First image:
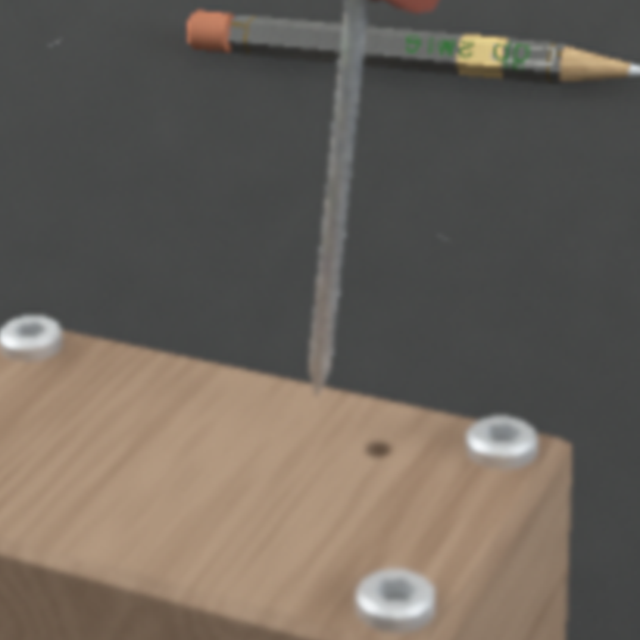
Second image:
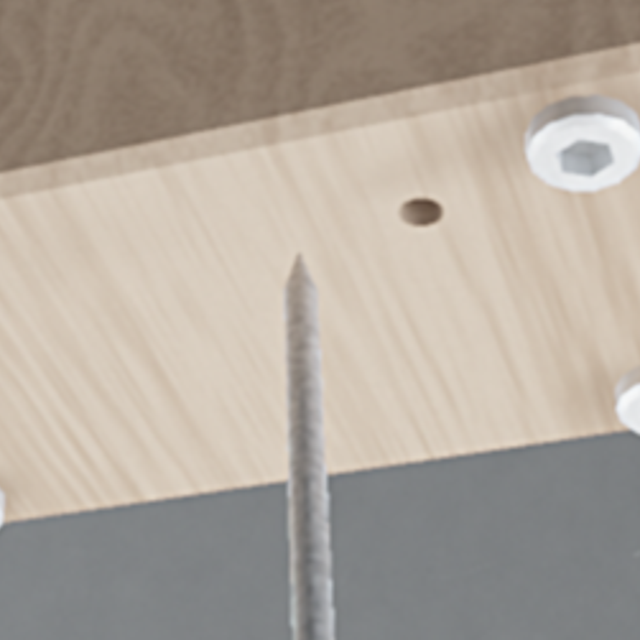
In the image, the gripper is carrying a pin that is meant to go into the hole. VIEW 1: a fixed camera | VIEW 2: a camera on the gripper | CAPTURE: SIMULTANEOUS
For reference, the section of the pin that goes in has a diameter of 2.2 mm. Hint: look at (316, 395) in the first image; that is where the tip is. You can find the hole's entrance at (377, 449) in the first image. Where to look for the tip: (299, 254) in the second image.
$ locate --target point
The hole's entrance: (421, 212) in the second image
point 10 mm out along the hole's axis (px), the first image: (376, 362)
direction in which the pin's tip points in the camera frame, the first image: [-0.07, 0.93, 0.36]
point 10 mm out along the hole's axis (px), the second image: (422, 337)
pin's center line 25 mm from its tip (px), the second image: (310, 568)
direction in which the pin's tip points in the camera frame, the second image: [0.03, -0.73, 0.69]
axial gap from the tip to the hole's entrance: 3.4 mm
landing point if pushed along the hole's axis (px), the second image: (300, 214)
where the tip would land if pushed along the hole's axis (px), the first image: (317, 423)
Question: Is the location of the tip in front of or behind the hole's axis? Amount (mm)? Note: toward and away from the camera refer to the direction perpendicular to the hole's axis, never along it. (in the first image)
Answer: behind, 4.9 mm
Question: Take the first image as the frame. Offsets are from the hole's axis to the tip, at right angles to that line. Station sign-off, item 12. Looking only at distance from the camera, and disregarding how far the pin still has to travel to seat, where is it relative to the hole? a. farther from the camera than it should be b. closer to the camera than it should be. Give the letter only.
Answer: a
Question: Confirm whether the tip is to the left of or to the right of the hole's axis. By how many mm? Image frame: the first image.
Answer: left, 6.0 mm
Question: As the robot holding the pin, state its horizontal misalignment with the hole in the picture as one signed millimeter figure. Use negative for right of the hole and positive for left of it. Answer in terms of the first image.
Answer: +6.0 mm
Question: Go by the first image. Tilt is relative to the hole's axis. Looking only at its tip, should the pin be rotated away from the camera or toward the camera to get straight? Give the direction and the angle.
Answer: Away from the camera, 3.2°
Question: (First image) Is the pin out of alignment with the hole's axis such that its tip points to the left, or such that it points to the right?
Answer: left
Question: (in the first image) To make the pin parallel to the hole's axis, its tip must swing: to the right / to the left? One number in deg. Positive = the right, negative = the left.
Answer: +6.4
